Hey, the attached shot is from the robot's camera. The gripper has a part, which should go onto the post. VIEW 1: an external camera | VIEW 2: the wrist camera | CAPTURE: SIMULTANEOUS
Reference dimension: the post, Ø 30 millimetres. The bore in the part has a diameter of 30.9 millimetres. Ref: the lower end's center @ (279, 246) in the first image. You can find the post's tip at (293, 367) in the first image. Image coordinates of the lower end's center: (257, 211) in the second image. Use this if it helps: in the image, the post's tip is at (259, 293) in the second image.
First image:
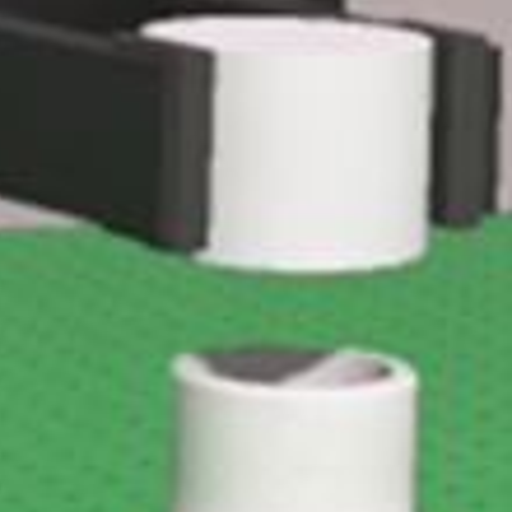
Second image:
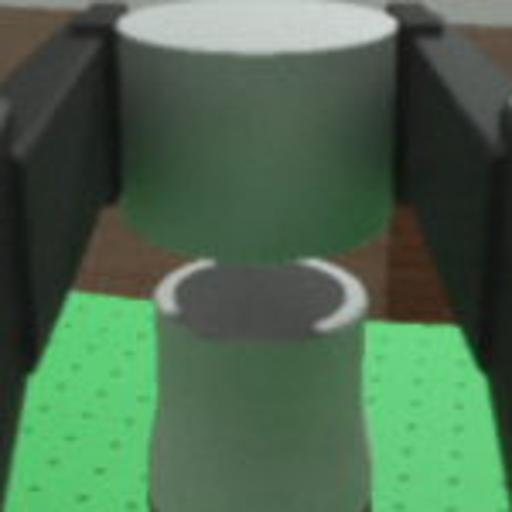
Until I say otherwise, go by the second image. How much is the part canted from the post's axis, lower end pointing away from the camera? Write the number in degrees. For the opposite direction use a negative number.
0
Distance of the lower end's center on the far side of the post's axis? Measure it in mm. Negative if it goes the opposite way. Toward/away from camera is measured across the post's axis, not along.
-4.2
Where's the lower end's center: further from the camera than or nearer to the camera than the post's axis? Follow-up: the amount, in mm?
4.2 mm nearer
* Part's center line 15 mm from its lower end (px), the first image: (284, 124)
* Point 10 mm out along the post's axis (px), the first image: (295, 285)
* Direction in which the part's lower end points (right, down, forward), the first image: [-0.03, 1.00, 0.01]
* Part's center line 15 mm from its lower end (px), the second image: (257, 103)
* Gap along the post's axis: 14.1 mm
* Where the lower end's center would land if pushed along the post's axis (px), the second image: (257, 306)
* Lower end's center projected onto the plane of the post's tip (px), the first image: (276, 360)
